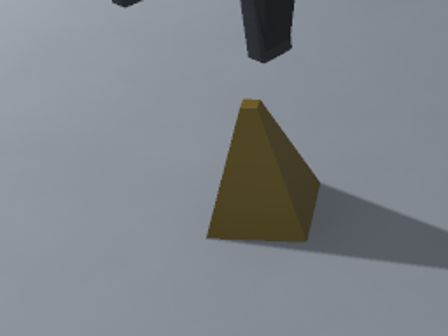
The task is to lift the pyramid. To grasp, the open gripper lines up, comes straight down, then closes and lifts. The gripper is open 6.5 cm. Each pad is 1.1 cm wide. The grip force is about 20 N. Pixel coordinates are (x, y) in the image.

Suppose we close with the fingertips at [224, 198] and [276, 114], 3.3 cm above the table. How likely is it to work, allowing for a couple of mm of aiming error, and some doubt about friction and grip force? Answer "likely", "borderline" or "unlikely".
likely
